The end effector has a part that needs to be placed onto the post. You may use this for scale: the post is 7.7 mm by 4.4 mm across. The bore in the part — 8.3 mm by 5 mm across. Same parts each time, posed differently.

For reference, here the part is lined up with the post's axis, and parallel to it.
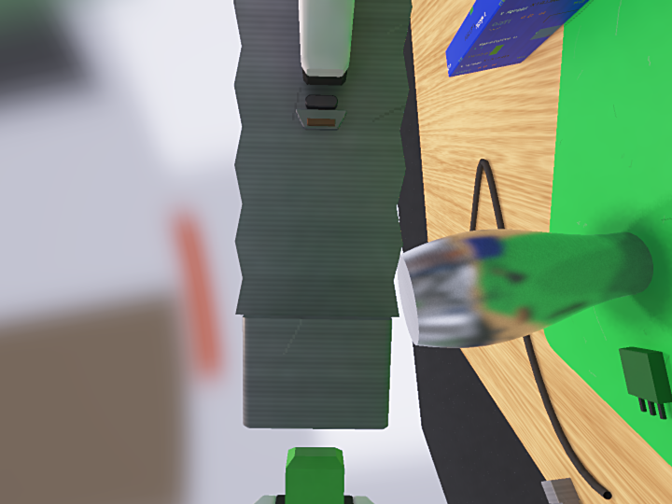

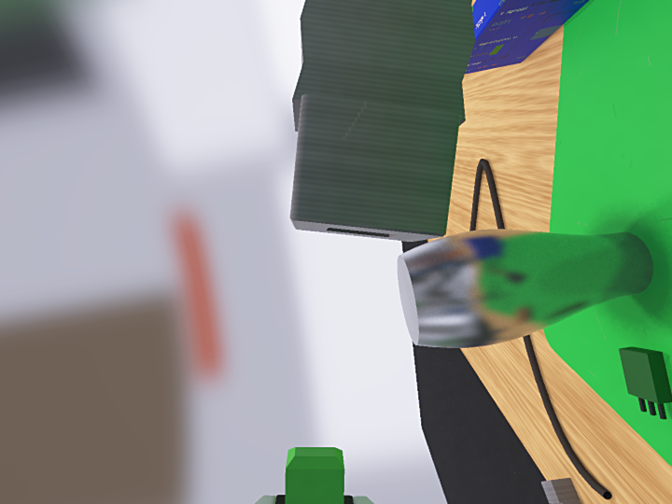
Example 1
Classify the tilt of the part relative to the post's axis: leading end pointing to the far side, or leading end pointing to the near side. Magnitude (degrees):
3 degrees to the near side
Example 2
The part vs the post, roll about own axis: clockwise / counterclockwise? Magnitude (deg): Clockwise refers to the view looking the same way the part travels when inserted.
2 degrees counterclockwise
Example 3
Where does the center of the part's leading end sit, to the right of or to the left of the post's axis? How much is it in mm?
5.2 mm right

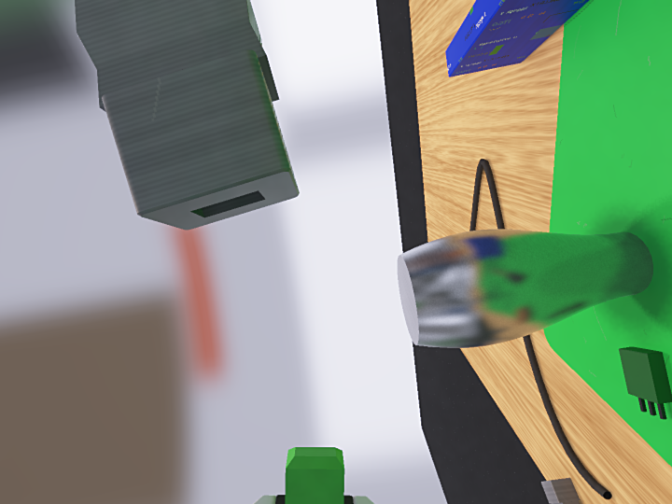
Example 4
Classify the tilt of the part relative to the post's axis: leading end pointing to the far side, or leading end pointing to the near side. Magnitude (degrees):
7 degrees to the near side
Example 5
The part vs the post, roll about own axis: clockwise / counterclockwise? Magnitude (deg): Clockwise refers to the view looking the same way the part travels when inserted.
1 degree clockwise
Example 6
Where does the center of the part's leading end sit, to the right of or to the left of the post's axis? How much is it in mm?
11.1 mm left

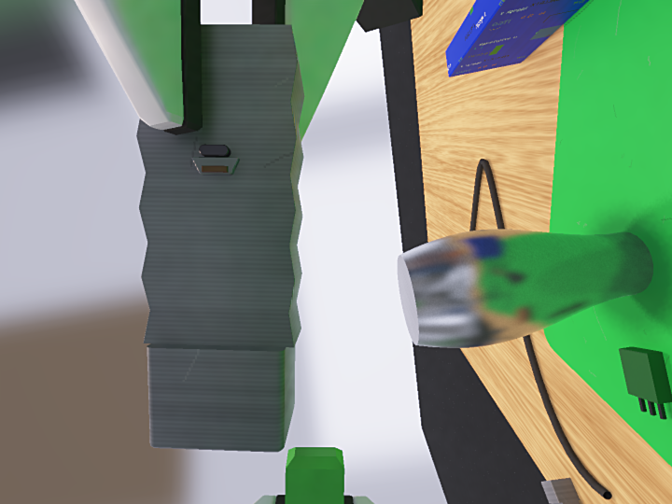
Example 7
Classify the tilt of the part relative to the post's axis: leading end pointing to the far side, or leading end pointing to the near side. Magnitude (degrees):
0 degrees
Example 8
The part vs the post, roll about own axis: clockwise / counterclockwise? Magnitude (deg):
3 degrees clockwise
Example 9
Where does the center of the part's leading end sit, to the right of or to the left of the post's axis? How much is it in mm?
11.7 mm left
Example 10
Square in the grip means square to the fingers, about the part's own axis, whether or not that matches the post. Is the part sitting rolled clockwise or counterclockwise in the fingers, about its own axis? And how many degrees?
28 degrees counterclockwise

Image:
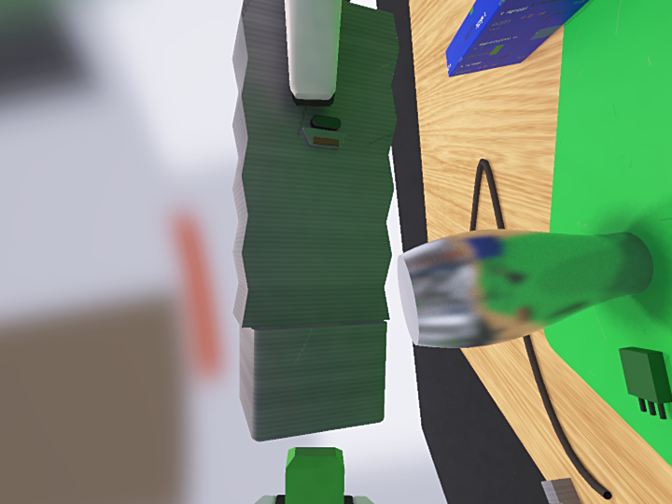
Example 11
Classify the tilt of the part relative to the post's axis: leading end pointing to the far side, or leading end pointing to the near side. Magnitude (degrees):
1 degree to the near side
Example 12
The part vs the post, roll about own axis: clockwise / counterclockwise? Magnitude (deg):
19 degrees counterclockwise
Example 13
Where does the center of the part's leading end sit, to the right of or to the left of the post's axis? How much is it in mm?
1.2 mm left
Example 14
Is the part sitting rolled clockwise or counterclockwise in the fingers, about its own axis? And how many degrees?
19 degrees counterclockwise

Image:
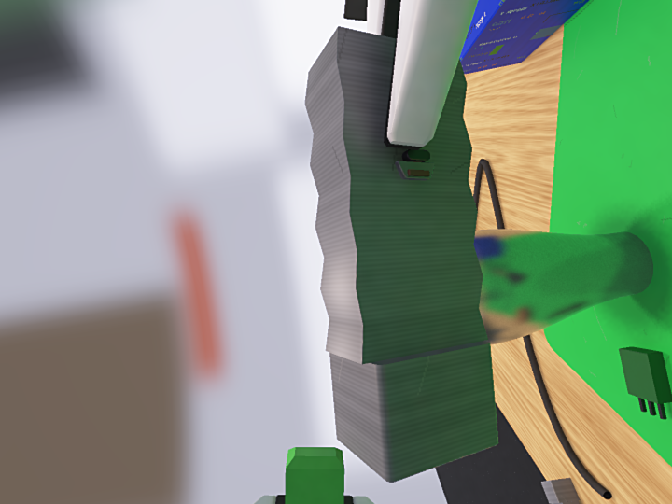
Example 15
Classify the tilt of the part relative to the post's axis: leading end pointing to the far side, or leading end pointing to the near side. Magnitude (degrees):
5 degrees to the near side
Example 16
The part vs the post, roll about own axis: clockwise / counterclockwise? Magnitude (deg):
23 degrees counterclockwise
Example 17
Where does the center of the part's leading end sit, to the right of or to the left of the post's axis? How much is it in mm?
13.1 mm right
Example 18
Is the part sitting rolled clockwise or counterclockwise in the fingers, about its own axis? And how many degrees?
24 degrees counterclockwise

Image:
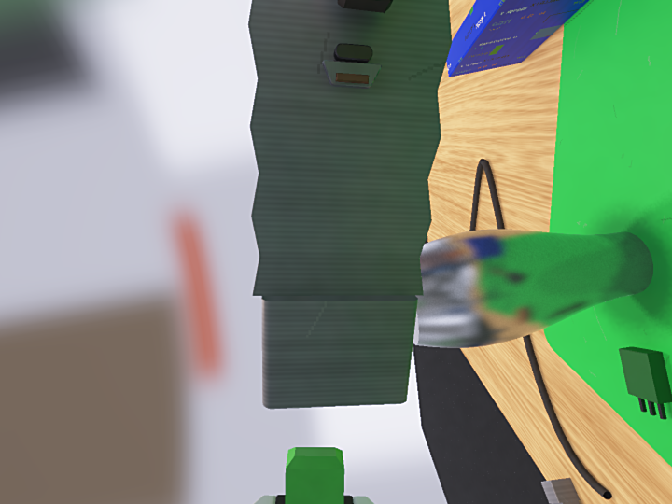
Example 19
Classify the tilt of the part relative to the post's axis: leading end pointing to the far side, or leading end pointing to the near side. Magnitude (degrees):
9 degrees to the far side
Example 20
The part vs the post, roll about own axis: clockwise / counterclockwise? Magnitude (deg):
6 degrees counterclockwise
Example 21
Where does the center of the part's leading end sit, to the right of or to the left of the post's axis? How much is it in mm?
1.7 mm right

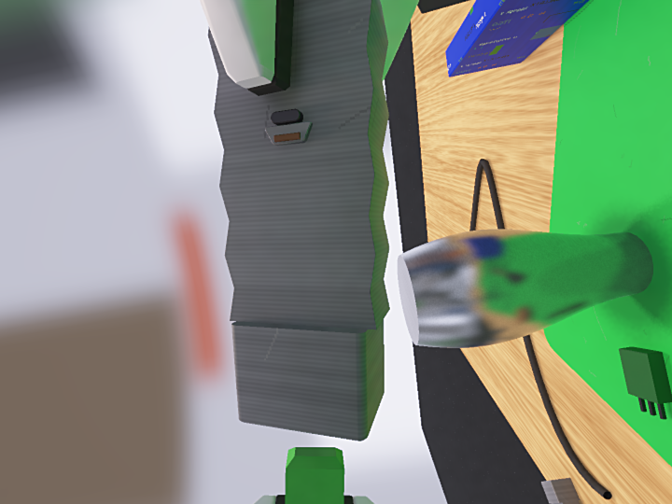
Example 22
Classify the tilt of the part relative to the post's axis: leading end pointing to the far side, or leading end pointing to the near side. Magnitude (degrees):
3 degrees to the far side
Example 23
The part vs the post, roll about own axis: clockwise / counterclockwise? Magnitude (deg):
20 degrees clockwise
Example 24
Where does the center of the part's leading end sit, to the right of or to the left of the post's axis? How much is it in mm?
0.0 mm
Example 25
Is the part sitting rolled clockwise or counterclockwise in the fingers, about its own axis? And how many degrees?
13 degrees counterclockwise
